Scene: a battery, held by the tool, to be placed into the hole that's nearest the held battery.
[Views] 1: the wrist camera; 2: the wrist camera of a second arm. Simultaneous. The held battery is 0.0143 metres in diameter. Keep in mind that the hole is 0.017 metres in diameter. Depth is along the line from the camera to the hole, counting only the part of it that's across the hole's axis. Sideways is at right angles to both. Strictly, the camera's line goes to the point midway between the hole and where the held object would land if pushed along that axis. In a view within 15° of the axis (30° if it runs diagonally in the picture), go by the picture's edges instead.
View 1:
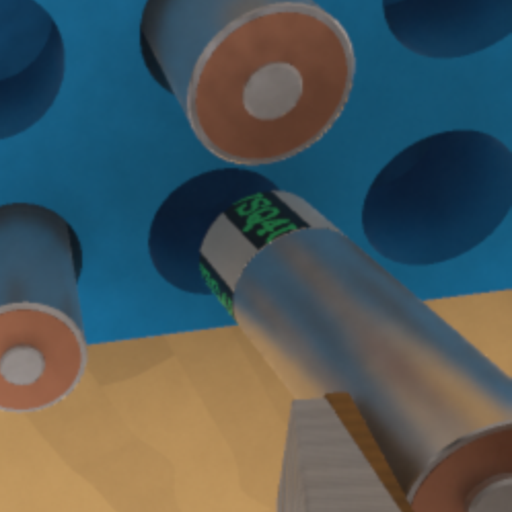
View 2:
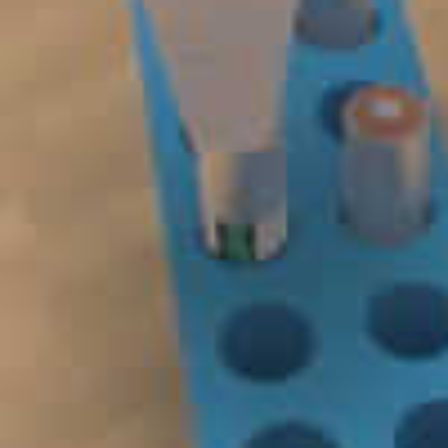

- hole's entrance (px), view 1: (218, 233)
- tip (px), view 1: (257, 247)
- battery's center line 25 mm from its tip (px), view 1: (351, 345)
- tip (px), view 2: (245, 229)
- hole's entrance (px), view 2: (245, 230)
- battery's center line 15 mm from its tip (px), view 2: (243, 180)
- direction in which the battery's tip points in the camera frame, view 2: [-0.02, 0.59, 0.81]
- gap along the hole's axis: 4.6 mm
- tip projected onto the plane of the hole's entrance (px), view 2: (247, 246)
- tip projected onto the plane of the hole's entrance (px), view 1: (249, 231)
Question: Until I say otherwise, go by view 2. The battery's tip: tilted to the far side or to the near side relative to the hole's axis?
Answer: far side
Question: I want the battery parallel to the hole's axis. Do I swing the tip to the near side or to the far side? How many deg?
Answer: 8 degrees to the near side
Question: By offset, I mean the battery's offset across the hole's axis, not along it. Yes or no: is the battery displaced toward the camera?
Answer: Yes
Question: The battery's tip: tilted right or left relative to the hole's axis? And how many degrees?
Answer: 1 degree left
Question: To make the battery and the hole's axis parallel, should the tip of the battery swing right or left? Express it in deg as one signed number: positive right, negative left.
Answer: 1
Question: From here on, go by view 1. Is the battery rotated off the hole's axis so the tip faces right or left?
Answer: left
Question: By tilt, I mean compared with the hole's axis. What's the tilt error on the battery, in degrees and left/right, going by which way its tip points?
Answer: 8° left
